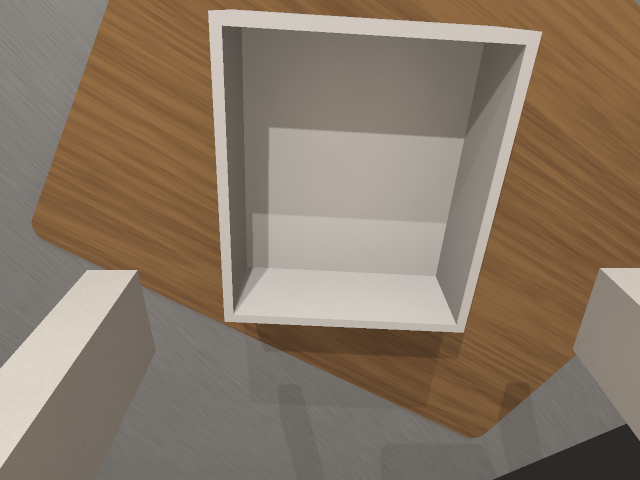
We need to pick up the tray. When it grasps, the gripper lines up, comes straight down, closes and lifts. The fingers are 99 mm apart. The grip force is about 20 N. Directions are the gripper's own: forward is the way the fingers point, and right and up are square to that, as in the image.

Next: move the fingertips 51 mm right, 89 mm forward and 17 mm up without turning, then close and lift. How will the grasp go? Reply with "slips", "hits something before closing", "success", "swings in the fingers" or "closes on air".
success

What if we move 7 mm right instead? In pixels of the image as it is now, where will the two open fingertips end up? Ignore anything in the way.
(179, 308) and (611, 307)

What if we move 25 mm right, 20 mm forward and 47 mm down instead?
(277, 391) and (590, 390)

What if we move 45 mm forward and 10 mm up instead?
(193, 192) and (514, 191)

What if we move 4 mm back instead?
(143, 319) and (591, 318)

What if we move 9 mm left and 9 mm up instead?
(99, 277) and (548, 275)
